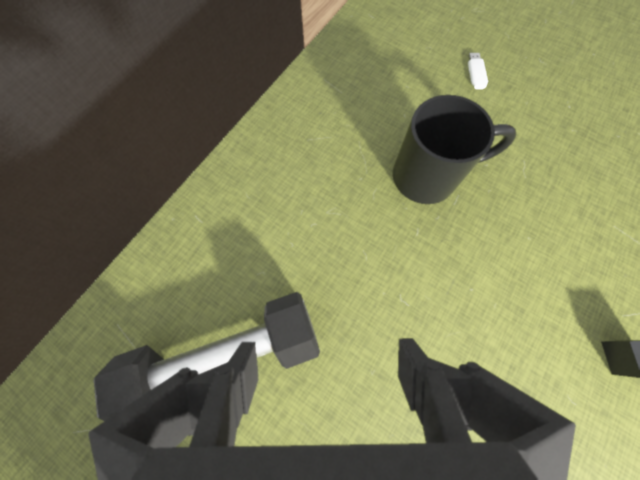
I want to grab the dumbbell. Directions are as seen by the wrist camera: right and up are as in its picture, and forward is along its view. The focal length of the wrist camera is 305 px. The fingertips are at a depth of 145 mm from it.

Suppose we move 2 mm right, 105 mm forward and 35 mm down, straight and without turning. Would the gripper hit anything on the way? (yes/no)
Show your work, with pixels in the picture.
Path of the gripper's tip: (327, 359) to (327, 351)
Height above the table: 138 mm to 27 mm
After 89 mm, a finger hits the dumbbell at (276, 352).
Answer: yes

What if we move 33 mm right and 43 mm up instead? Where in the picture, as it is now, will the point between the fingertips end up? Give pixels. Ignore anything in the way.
(396, 268)
